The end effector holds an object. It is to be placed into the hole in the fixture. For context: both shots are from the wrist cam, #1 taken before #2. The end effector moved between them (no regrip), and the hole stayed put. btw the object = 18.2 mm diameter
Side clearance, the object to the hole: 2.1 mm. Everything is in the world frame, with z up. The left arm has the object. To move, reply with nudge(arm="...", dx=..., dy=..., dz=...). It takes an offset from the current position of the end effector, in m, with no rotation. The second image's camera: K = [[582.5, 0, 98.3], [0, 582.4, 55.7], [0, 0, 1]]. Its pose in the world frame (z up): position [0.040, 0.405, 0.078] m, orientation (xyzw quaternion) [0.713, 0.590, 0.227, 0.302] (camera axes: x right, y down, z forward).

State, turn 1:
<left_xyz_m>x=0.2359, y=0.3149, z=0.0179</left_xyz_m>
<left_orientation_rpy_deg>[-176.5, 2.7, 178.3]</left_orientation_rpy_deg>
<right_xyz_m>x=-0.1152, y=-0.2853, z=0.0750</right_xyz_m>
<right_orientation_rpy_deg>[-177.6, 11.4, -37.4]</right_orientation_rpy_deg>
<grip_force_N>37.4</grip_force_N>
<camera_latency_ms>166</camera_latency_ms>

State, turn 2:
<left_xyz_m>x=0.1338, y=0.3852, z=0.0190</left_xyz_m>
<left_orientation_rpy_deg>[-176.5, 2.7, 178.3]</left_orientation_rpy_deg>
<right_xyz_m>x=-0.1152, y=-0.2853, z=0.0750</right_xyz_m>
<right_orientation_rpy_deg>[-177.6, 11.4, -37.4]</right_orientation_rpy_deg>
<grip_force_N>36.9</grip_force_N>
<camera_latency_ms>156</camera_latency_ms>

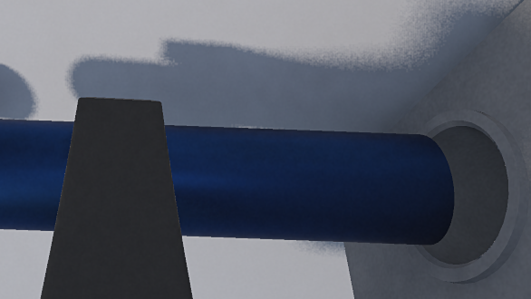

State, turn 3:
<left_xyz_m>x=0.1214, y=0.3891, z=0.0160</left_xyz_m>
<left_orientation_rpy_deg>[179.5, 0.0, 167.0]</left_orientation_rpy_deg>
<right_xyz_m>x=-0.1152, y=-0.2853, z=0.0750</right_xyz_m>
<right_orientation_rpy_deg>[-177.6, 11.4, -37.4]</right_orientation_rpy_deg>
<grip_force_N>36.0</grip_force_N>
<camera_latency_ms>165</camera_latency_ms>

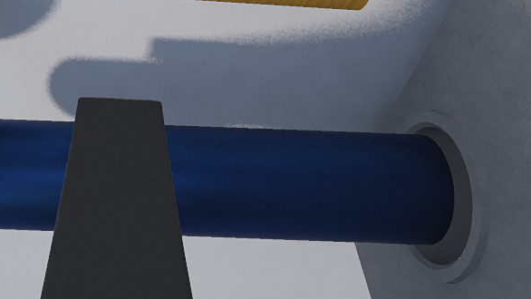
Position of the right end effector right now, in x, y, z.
x=-0.1152, y=-0.2853, z=0.0750
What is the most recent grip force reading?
36.0 N
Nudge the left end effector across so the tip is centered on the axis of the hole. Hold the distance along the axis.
nudge(arm="left", dx=-0.0005, dy=0.0001, dz=0.0013)
